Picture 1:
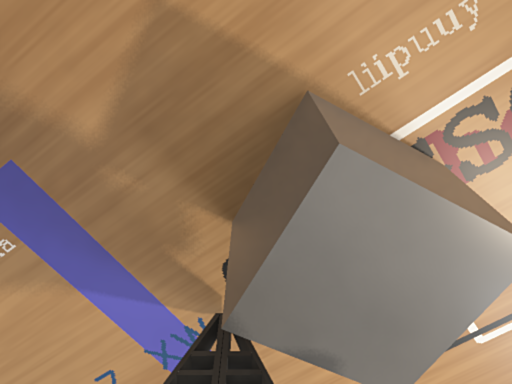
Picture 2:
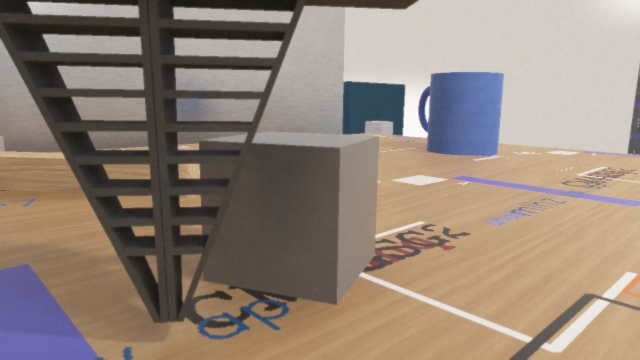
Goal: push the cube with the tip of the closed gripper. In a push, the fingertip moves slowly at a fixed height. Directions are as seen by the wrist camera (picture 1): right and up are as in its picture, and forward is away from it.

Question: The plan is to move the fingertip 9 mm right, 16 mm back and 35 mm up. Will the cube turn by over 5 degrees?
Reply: Yes

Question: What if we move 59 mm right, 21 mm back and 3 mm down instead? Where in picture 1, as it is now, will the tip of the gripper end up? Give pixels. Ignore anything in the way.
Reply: (431, 355)
